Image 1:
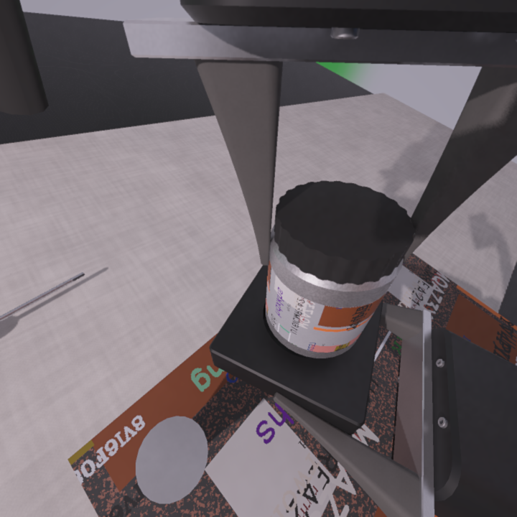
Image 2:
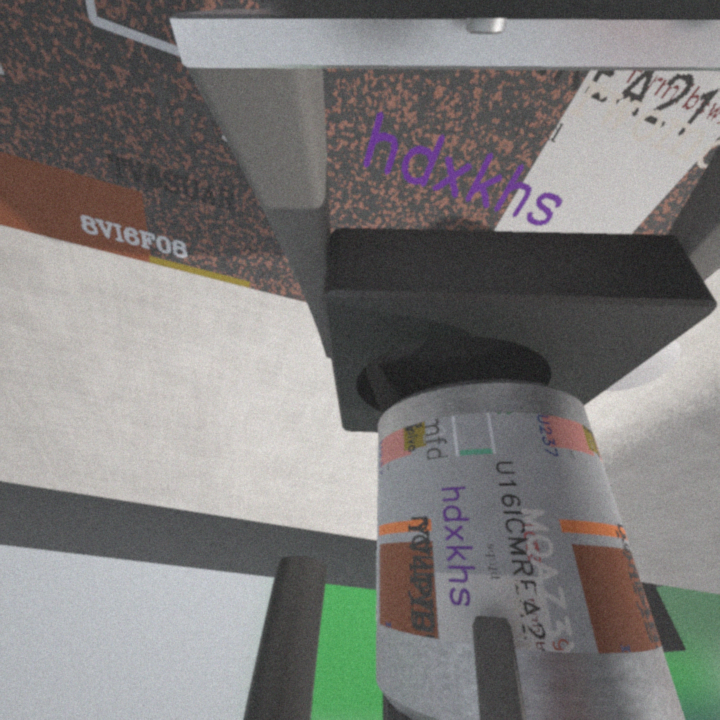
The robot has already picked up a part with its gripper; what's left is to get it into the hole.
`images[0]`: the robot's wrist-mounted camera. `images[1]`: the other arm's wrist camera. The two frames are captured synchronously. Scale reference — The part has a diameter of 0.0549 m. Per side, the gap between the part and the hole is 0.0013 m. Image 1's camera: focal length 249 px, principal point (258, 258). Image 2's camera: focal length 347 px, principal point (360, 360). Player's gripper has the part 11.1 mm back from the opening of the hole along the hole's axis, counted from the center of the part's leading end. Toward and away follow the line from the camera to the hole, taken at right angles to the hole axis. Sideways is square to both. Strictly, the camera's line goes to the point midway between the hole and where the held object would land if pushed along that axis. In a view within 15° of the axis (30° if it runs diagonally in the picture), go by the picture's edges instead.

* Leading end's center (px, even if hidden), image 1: (311, 313)
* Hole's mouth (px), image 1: (307, 315)
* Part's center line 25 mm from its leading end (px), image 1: (320, 287)
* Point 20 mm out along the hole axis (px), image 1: (313, 295)
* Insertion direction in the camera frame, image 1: [-0.01, 0.71, 0.70]
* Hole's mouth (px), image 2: (448, 388)
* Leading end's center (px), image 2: (473, 420)
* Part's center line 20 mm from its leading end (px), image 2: (483, 493)
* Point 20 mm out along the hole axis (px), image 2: (454, 453)
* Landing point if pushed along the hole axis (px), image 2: (469, 385)
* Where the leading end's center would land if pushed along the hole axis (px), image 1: (308, 323)

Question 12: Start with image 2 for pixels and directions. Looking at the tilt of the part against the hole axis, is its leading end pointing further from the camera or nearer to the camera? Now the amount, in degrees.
0°

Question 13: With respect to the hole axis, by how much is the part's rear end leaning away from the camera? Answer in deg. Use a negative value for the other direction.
0
